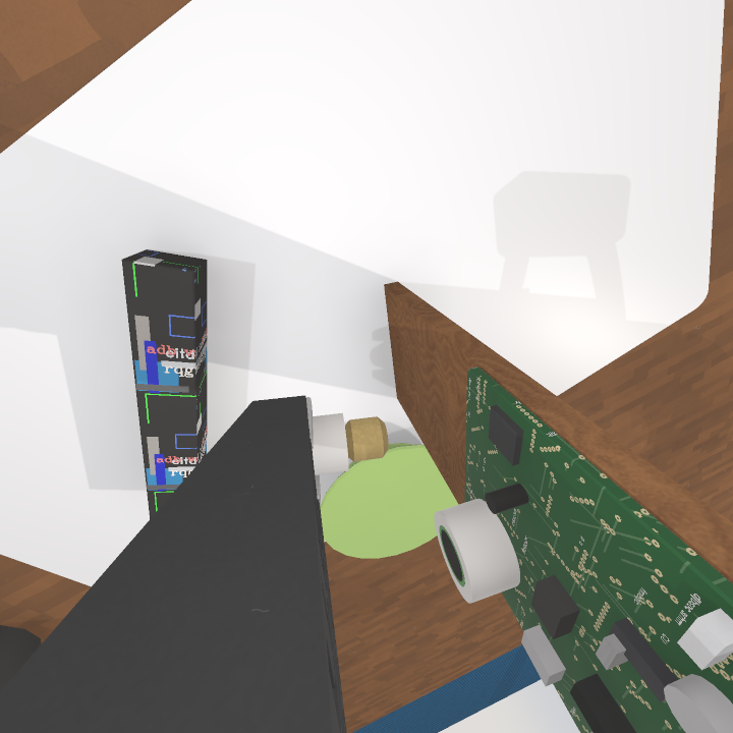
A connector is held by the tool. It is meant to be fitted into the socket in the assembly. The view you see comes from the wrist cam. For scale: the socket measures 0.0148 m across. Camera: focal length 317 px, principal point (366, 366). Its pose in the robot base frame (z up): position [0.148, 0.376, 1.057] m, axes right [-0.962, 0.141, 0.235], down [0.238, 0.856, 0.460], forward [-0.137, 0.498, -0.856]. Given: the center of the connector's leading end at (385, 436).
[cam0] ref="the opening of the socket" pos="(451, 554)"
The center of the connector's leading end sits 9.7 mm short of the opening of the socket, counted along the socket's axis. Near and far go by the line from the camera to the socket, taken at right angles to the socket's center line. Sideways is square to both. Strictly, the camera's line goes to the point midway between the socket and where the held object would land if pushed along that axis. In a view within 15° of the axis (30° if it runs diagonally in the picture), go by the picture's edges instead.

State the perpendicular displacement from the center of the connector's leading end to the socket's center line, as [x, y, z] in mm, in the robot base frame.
[0.0, 28.0, 29.7]
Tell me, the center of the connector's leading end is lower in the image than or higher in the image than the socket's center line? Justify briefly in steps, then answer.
Leading end at (385, 436), socket at (451, 554)
Gap along the axis ≈ 9.7 mm
Pushed straight in, it lands at (411, 428)
Its miss has a component of 131.6 px toward the top of the picture
Scale that way ≈ 3.25 px/mm
Offset = 131.6 / 3.25 = 40.5 mm
Answer: Higher
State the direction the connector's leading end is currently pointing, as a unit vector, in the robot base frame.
[-0.99, 0.12, 0.07]
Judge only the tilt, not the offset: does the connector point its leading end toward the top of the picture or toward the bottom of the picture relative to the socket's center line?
Down
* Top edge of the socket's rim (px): (442, 529)
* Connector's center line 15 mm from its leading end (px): (342, 441)
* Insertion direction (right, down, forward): [0.96, -0.24, 0.14]
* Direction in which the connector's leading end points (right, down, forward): [0.99, -0.10, 0.13]
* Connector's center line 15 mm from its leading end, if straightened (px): (343, 448)
